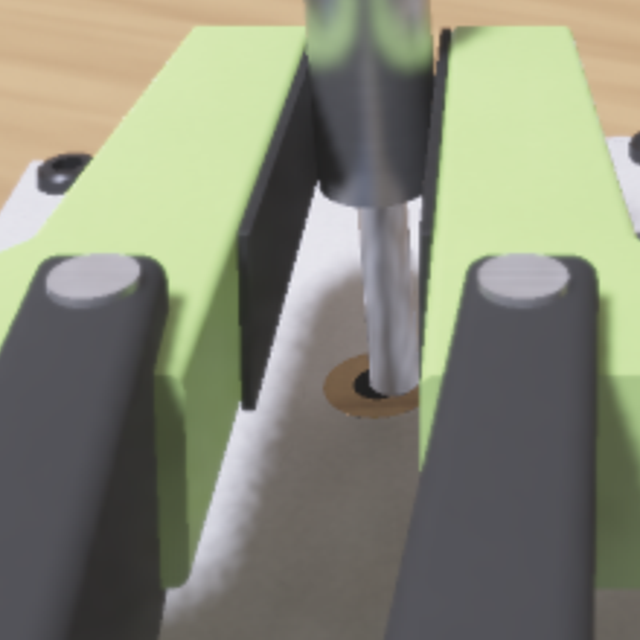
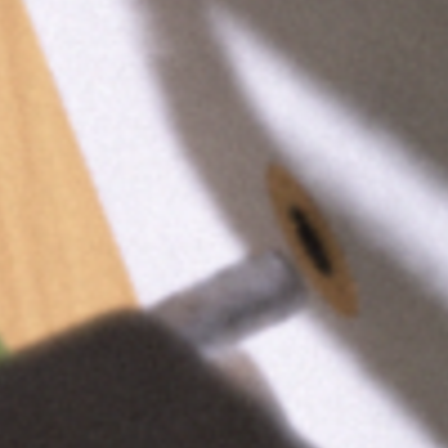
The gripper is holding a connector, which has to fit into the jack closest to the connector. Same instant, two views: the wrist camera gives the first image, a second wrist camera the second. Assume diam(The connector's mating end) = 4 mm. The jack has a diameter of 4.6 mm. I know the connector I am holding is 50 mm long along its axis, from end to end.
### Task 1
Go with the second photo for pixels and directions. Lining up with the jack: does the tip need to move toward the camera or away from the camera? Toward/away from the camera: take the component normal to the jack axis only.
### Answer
Away

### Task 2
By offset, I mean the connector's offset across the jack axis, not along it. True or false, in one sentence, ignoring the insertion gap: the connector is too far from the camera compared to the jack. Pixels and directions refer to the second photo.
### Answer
False, it is not too far from the camera.

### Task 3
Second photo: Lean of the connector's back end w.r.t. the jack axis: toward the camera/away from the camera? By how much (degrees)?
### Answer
0°

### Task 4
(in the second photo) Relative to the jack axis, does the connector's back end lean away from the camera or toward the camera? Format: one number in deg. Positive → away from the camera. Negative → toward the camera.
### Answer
0

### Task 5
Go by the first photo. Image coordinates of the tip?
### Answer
(395,386)

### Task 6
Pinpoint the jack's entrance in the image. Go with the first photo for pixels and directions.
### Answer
(380,383)

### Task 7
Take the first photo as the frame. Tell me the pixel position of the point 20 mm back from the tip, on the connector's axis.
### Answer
(378,154)

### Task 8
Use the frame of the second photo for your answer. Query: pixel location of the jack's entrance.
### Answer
(311,240)

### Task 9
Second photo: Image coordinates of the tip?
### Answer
(293,274)

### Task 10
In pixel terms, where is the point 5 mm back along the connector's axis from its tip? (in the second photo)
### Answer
(200,320)

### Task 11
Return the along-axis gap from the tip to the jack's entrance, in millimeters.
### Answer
3 mm

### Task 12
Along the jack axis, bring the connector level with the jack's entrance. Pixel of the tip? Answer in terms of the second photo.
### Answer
(344,251)

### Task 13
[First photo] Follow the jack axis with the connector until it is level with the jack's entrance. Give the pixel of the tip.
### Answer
(396,416)

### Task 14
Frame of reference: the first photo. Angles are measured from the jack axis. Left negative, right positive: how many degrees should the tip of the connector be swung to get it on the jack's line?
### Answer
-2°

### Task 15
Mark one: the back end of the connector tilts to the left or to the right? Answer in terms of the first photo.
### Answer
left
